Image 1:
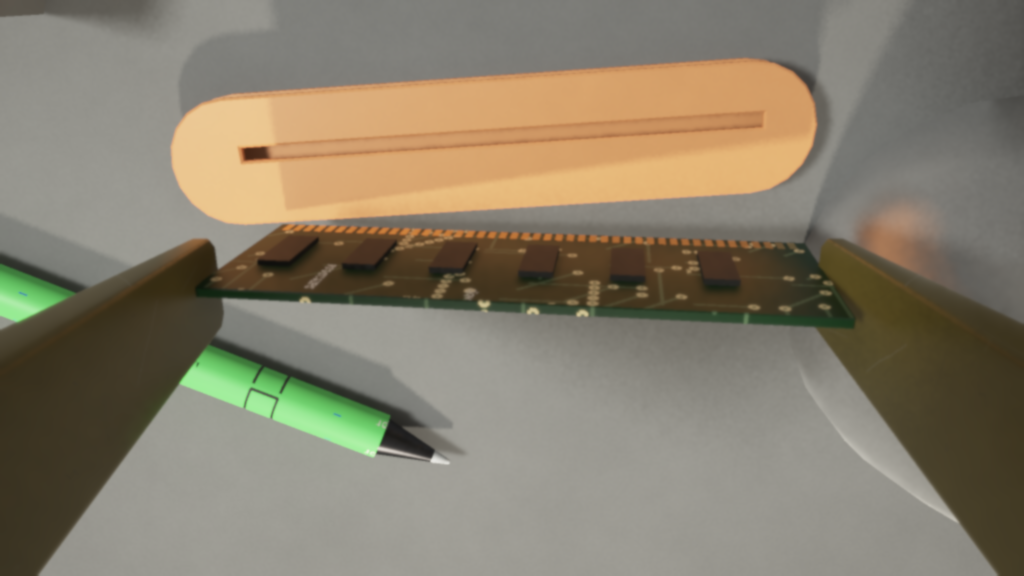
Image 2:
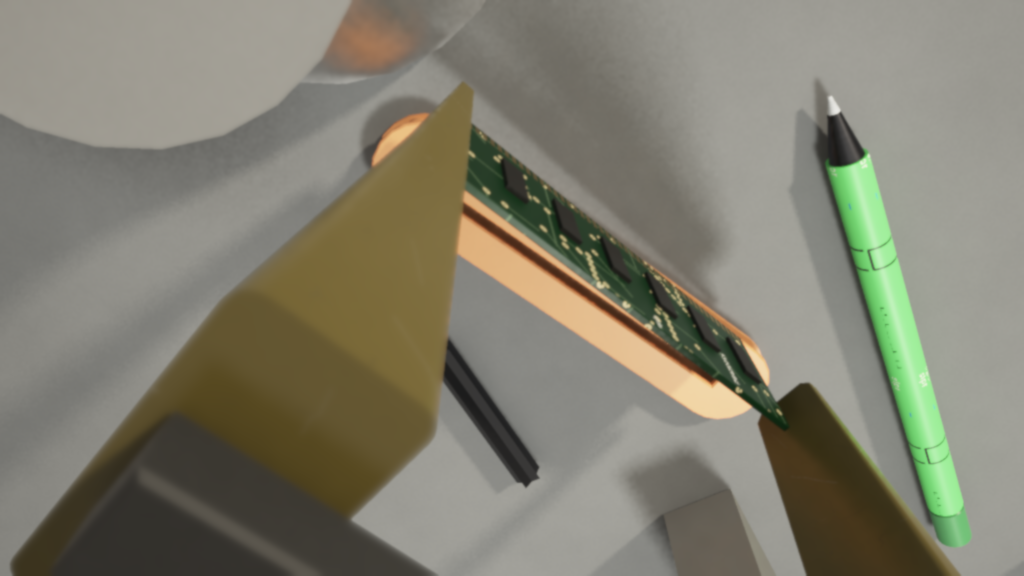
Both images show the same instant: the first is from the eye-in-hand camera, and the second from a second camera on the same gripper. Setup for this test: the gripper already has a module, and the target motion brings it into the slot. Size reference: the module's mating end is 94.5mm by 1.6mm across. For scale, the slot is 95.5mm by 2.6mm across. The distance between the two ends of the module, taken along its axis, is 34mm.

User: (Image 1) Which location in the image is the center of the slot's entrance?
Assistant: (498, 137)
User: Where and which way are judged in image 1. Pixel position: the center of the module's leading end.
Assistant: (533, 237)
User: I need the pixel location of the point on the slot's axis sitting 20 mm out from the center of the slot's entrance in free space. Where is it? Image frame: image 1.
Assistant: (493, 160)
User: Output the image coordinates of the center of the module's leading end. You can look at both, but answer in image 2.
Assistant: (605, 234)
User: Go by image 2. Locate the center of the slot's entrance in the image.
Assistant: (574, 285)
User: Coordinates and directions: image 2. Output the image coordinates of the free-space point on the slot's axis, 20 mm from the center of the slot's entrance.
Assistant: (580, 326)
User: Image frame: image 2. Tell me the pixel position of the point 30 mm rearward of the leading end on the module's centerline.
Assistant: (633, 304)
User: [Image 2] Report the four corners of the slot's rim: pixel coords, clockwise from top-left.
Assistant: (419, 172), (714, 377), (707, 383), (413, 180)
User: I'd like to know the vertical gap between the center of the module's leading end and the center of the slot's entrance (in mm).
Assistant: 7.1 mm
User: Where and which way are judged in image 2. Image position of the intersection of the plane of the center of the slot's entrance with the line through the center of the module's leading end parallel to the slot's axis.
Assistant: (602, 221)
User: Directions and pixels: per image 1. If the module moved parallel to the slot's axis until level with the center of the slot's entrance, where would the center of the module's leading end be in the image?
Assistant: (534, 225)
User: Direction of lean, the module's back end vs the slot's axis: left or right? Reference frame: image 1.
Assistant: Left
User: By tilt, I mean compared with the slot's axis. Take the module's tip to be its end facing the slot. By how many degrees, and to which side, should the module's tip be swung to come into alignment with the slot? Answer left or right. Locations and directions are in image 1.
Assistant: 6 degrees, left
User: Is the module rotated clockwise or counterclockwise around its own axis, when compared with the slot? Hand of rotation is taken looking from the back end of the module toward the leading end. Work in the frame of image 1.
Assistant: Clockwise
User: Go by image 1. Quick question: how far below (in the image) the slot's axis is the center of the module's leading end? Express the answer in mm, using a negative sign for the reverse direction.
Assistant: 16.6
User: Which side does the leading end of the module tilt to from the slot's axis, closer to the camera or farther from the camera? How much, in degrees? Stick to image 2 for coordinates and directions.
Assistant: Closer, 5 deg
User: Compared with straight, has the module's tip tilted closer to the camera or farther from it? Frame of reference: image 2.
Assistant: Closer to the camera.
